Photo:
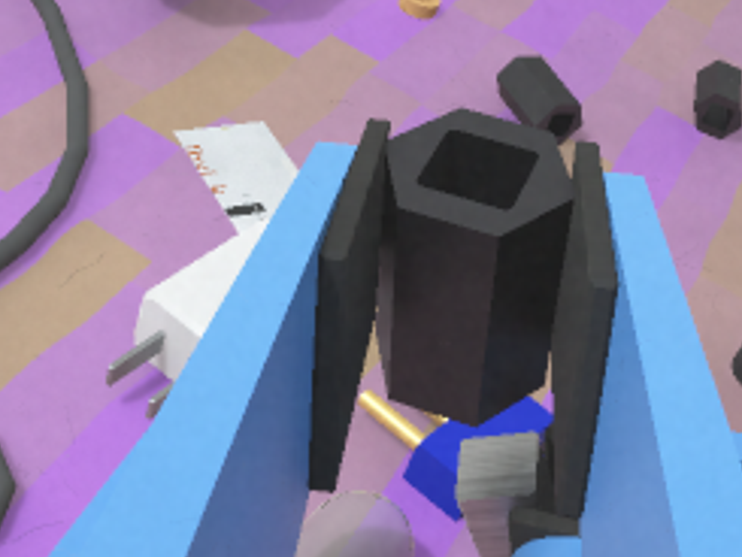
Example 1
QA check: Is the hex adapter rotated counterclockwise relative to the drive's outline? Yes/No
No
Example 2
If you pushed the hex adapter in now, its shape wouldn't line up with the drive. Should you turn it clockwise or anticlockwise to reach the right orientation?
Turn it anticlockwise.
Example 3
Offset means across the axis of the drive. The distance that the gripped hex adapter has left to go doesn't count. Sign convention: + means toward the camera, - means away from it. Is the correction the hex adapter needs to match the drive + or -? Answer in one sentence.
The correction is +.
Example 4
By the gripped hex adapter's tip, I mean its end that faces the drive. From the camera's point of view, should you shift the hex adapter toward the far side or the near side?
The near side
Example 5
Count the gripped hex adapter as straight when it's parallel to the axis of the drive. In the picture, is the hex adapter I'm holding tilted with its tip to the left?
Yes
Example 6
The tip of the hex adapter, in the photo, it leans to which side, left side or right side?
left
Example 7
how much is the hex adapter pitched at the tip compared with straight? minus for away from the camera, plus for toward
-6°
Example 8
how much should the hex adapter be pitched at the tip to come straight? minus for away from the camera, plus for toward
+6°
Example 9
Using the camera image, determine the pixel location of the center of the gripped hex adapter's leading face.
(458, 361)
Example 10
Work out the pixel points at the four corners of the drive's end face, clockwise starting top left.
(460, 439), (538, 431), (535, 493), (454, 501)
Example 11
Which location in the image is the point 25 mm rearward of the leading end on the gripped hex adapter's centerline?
(476, 190)
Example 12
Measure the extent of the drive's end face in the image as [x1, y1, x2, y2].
[454, 431, 538, 501]
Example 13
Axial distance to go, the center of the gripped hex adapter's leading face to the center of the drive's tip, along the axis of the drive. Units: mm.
14 mm
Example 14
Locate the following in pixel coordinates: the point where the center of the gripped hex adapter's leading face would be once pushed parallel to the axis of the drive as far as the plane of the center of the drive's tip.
(487, 441)
